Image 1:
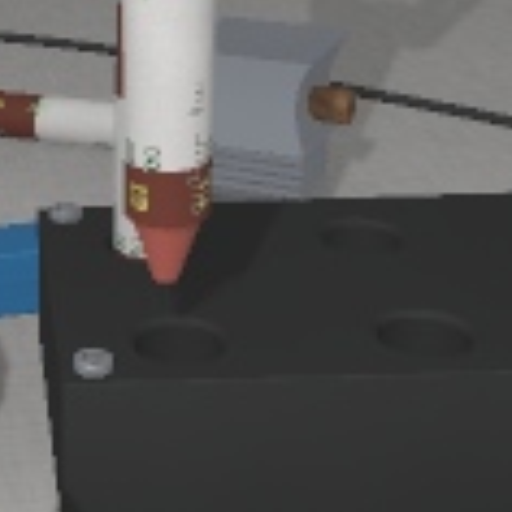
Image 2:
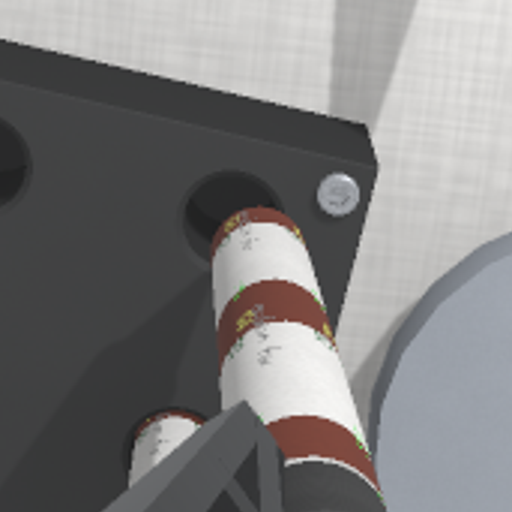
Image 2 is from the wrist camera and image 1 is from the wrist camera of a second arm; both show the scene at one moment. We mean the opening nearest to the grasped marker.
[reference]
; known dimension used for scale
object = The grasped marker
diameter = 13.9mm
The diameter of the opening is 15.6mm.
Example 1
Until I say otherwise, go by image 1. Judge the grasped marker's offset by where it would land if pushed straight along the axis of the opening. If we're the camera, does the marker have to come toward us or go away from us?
away from us
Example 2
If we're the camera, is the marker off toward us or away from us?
toward us
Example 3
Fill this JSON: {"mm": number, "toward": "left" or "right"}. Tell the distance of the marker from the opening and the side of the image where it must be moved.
{"mm": 3, "toward": "right"}
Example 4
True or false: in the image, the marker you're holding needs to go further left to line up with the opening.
False
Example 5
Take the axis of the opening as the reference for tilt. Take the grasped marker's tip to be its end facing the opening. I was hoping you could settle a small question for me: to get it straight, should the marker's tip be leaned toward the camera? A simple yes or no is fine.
Yes
